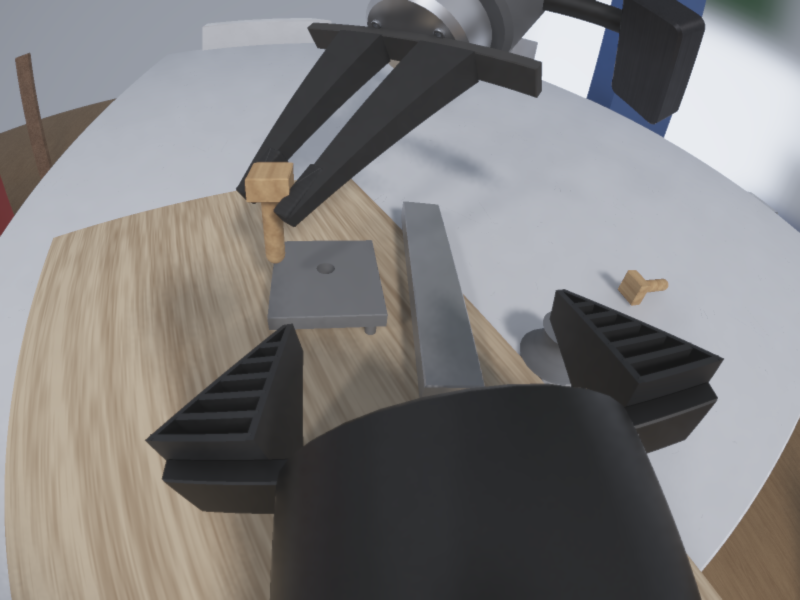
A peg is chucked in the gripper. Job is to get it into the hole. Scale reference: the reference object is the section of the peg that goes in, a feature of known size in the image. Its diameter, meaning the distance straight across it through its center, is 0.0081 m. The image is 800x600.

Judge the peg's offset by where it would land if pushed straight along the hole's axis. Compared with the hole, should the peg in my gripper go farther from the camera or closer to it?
It should go farther from the camera.
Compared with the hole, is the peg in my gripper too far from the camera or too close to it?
It's too close to the camera.
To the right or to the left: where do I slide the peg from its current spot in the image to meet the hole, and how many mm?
To the right, 21 mm
